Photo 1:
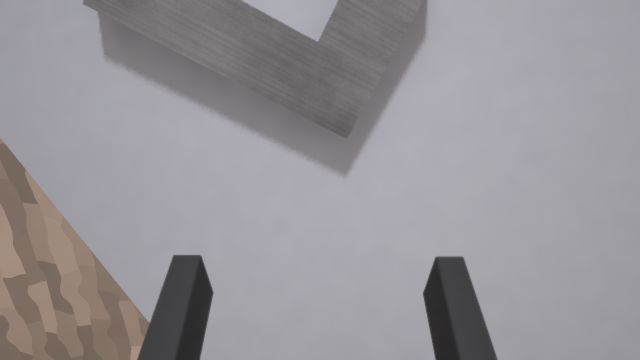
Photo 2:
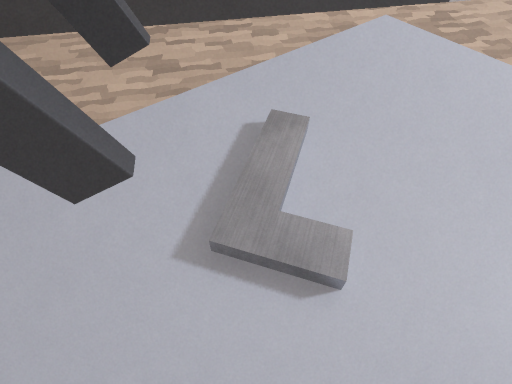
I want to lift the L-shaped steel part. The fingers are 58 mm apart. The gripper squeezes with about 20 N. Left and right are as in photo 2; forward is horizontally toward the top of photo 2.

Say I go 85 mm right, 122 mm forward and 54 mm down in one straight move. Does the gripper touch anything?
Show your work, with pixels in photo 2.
Path of the gripper's tip: [120, 102] to [315, 66]
Height above the table: 83 mm to 29 mm
Nothing is in the way.
Answer: No
